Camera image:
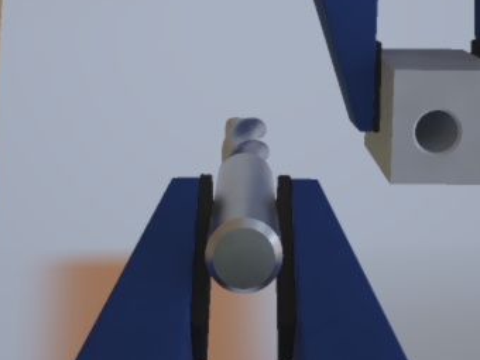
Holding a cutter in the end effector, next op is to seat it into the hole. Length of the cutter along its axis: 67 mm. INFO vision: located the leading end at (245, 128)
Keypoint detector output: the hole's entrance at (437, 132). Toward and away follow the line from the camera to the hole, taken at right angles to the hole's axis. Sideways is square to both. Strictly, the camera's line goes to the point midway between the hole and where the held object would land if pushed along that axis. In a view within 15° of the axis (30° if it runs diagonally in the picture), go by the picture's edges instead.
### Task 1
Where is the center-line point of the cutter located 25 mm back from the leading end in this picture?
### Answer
(245, 159)
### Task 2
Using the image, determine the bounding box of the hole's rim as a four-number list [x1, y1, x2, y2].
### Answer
[415, 111, 459, 153]
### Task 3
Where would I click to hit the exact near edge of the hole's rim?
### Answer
(426, 114)
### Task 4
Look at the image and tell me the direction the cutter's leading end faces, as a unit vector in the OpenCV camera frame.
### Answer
[-0.01, -0.04, 1.00]
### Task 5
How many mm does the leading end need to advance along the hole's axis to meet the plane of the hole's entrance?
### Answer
1 mm
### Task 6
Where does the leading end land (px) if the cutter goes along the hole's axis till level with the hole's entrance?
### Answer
(245, 126)
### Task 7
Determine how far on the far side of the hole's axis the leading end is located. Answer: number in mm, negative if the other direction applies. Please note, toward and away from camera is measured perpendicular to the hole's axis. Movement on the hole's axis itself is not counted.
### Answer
-19
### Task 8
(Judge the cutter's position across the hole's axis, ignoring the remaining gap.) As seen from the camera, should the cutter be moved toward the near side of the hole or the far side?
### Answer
far
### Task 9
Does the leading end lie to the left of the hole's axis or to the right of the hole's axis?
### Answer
left
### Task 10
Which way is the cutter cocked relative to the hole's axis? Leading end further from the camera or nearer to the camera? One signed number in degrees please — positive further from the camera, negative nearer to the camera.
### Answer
+4
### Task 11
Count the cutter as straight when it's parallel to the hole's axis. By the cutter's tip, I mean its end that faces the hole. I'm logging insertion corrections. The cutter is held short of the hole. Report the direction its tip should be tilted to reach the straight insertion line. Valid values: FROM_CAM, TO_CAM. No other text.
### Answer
TO_CAM
